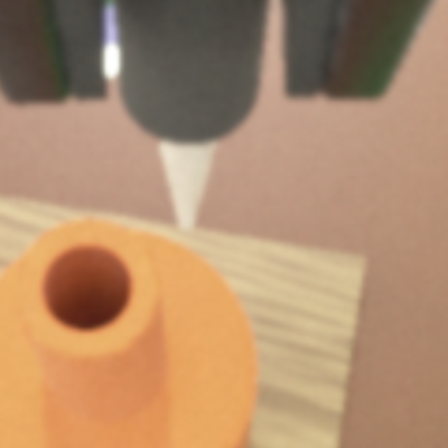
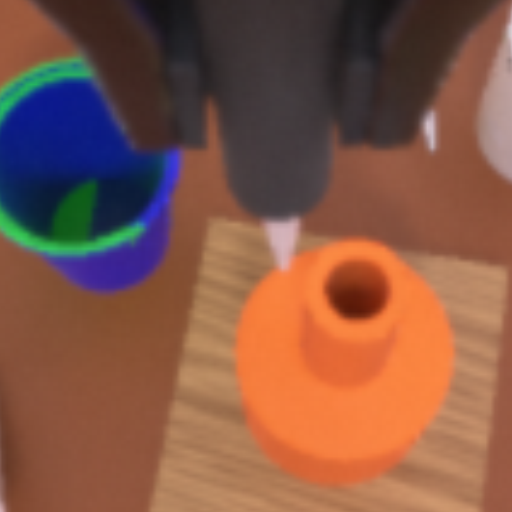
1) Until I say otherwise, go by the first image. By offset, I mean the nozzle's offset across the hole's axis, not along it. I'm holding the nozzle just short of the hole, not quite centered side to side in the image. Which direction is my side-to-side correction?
Leftward.
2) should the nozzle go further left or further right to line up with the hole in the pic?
further left
